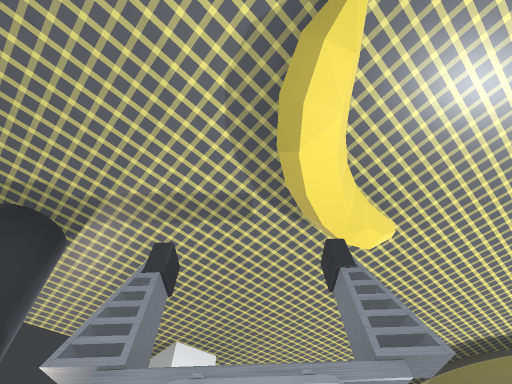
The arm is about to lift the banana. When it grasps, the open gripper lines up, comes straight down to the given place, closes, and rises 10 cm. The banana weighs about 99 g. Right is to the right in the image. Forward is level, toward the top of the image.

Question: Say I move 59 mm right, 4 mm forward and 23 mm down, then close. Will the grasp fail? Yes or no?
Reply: Yes

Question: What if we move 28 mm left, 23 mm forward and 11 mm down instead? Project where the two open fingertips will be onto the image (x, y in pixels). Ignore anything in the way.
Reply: (121, 211) and (272, 208)

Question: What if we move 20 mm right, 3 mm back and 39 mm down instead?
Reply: (221, 213) and (336, 211)

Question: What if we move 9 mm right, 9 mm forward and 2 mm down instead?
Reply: (191, 240) and (340, 237)

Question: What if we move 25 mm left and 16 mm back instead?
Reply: (138, 275) and (275, 271)

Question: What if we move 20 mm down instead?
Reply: (185, 229) and (314, 227)

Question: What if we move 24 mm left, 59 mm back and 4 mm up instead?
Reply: (156, 321) and (276, 317)
